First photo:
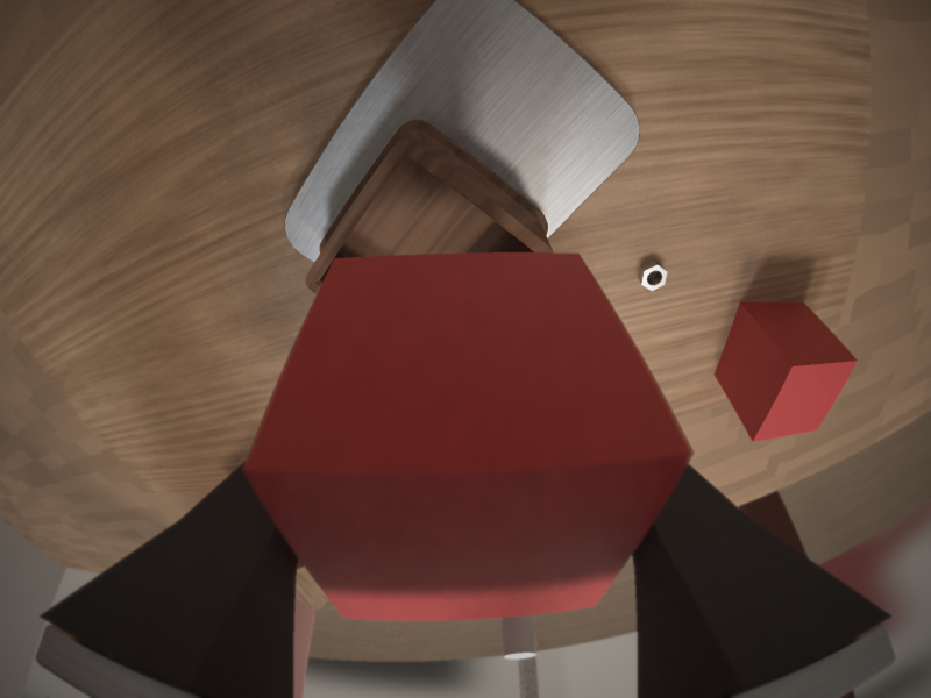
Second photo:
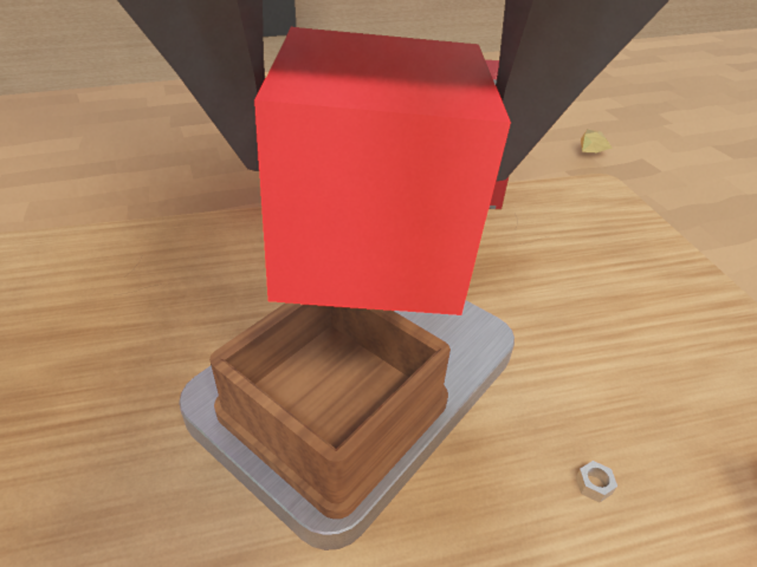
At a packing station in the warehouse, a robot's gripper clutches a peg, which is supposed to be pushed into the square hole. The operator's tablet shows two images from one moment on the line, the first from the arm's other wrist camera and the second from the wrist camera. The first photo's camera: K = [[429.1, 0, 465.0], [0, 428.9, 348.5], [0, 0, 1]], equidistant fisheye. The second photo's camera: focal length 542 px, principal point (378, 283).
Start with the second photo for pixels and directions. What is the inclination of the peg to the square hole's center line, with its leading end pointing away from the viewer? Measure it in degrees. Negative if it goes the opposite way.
-1

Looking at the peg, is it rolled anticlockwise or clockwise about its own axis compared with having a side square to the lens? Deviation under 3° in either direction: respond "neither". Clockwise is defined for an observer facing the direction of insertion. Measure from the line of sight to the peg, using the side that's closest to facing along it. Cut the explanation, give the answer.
neither

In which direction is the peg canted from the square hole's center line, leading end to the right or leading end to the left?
Left

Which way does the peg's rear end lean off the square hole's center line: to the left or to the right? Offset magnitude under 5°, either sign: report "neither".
neither
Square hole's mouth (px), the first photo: (425, 268)
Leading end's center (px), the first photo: (458, 353)
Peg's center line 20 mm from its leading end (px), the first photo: (463, 431)
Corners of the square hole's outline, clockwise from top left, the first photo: (405, 156), (539, 257), (441, 357), (318, 282)
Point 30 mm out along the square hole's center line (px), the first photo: (414, 334)
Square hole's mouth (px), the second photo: (332, 353)
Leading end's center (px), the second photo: (368, 250)
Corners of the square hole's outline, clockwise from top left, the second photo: (224, 357), (329, 283), (437, 348), (336, 446)
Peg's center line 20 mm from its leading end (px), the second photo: (375, 177)
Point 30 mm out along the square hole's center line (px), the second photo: (330, 272)
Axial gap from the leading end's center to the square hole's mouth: 37.0 mm
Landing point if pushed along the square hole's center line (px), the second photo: (364, 352)
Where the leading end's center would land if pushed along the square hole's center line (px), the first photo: (459, 265)

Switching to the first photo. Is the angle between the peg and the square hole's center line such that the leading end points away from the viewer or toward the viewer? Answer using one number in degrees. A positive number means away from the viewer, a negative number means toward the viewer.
1
